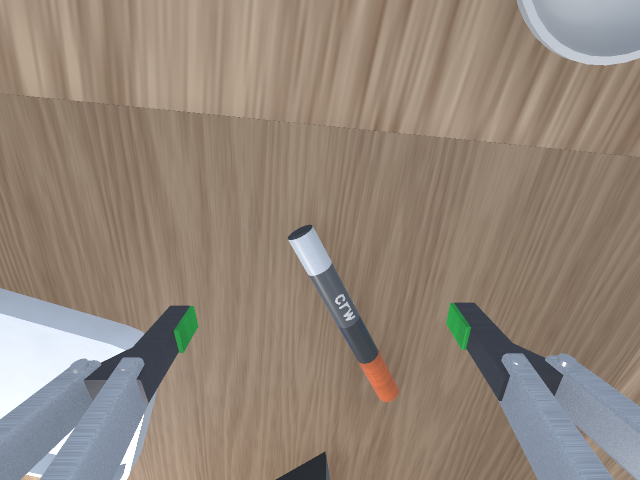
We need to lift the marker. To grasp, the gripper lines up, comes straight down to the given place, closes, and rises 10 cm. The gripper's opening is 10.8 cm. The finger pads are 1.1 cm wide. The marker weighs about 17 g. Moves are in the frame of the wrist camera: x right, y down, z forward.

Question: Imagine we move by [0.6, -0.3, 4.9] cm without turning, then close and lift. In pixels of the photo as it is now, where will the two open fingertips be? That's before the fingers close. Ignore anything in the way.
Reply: [240, 290] and [422, 288]

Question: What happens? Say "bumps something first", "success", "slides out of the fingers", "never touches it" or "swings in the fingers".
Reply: slides out of the fingers

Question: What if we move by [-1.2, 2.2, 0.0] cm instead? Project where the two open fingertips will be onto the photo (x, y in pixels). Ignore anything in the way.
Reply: [169, 366] and [420, 363]

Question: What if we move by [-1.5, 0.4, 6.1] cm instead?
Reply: [212, 297] and [382, 295]
